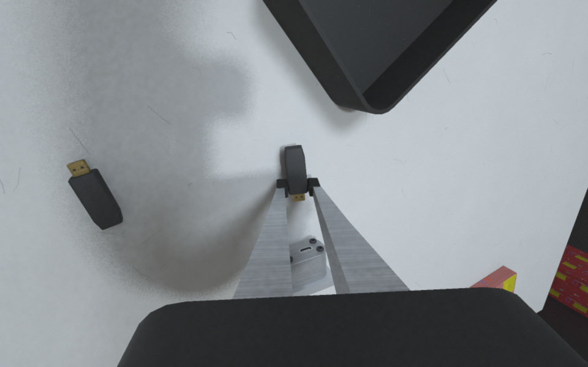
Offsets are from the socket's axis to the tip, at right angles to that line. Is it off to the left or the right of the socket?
left
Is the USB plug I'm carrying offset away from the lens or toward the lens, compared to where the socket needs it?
It's offset away from the lens.
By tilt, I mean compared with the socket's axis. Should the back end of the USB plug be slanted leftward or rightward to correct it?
It should be slanted rightward.
